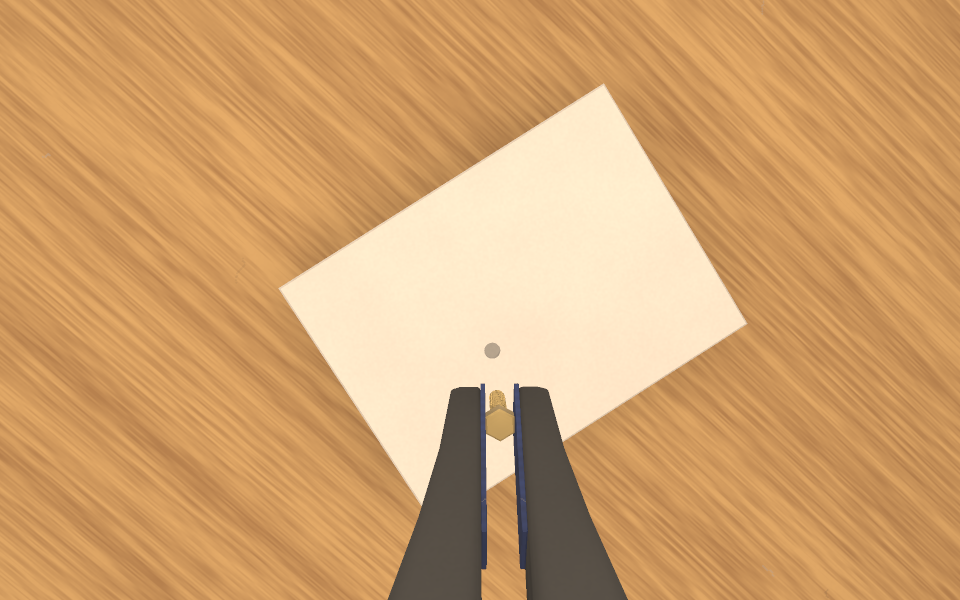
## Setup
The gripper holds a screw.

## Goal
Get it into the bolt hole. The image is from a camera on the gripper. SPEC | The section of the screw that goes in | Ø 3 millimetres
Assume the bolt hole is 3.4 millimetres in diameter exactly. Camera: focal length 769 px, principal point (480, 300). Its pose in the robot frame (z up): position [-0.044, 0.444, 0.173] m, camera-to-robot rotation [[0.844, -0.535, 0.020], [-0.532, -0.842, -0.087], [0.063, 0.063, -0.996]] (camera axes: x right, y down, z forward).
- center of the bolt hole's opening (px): (492, 350)
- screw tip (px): (497, 397)
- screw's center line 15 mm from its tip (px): (499, 420)
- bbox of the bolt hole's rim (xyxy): [484, 342, 500, 358]
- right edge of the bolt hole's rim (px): (500, 350)
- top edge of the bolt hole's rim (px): (492, 342)
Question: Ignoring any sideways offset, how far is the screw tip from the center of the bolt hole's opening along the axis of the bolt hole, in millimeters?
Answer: Can't tell exactly when looking along the axis: probably 19 to 36 mm. A side view would settle it.
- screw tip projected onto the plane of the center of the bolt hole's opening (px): (488, 378)
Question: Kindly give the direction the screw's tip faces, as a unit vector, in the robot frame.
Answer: [0.08, 0.02, -1.00]
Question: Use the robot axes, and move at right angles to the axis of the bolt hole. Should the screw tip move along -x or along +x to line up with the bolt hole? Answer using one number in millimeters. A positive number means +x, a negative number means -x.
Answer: 3.8
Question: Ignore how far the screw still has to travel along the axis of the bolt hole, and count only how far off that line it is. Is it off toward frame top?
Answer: No
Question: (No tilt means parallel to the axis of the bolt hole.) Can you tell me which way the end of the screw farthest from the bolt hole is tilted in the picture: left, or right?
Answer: Left
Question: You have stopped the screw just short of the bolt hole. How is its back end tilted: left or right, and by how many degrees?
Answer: Left, 3°
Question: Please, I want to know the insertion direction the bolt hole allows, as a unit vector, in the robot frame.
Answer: [0.00, 0.00, -1.00]
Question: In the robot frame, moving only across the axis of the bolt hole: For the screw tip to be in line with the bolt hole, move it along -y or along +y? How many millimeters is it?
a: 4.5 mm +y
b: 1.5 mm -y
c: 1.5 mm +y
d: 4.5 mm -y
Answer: a
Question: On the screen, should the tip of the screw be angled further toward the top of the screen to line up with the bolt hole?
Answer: No
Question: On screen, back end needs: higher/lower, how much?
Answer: Higher, 4°
